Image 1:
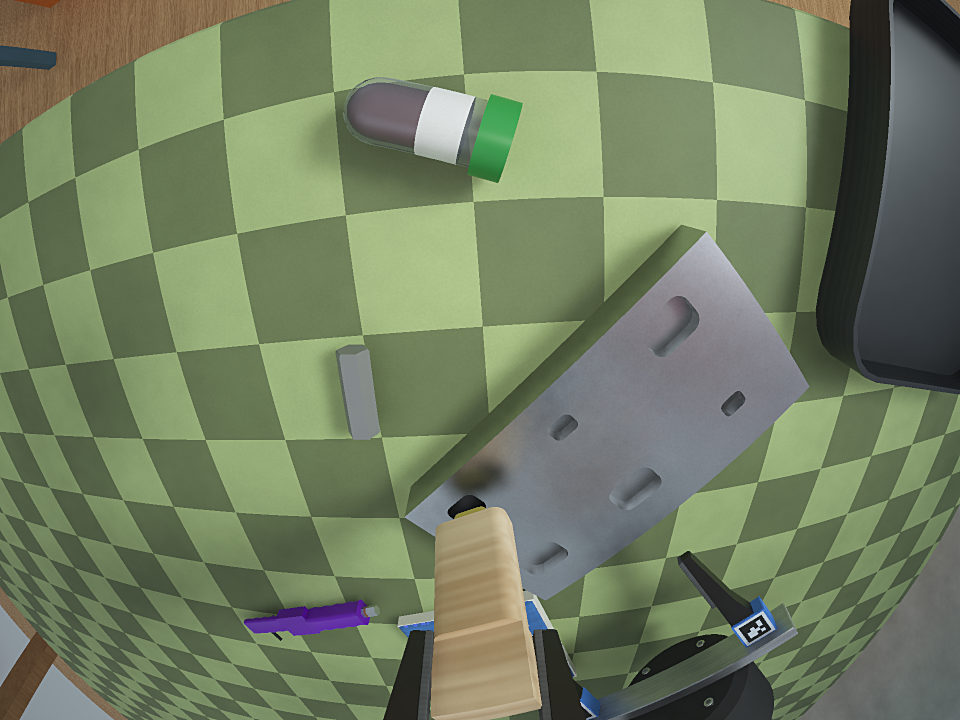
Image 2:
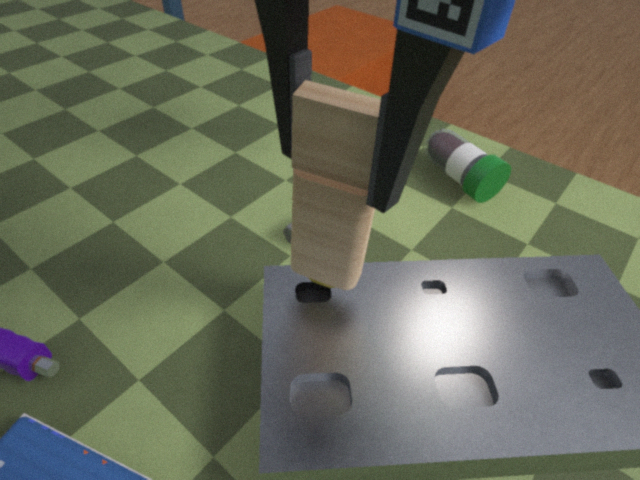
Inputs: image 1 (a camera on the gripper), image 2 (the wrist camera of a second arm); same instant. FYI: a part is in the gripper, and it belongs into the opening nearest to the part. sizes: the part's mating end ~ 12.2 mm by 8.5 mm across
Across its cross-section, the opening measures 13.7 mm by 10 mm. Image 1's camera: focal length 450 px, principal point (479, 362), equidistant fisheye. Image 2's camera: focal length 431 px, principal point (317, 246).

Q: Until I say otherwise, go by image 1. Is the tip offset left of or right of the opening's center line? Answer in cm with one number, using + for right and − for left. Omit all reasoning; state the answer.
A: 0.24
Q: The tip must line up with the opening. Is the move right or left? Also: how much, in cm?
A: Left, 0.24 cm
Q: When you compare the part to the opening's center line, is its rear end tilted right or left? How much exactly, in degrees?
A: Right, 3°
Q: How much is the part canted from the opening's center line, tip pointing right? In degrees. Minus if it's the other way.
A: -3
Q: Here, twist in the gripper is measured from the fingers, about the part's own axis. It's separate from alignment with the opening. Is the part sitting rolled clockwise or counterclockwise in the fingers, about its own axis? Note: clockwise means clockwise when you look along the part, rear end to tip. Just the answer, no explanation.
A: Counterclockwise
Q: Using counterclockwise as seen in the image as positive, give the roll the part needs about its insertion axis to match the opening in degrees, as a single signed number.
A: 26
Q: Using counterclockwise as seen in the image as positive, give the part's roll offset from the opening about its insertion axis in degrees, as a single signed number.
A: -26
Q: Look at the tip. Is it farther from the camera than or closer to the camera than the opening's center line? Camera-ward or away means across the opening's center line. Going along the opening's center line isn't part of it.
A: Closer
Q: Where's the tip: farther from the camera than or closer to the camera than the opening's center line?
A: Closer
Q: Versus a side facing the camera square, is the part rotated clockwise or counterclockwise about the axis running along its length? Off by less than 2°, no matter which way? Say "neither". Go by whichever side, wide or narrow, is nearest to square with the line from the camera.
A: Counterclockwise
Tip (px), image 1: (473, 518)
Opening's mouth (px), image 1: (466, 509)
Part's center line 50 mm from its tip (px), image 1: (482, 643)
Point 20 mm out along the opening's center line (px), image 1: (465, 549)
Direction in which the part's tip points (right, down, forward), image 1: [-0.06, -0.40, 0.92]
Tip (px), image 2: (325, 276)
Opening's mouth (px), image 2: (313, 291)
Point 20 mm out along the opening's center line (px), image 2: (314, 256)
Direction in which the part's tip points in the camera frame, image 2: [-0.06, 0.66, 0.75]
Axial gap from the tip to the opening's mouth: 0.82 cm
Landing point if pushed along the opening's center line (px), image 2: (324, 290)
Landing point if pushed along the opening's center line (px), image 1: (473, 502)
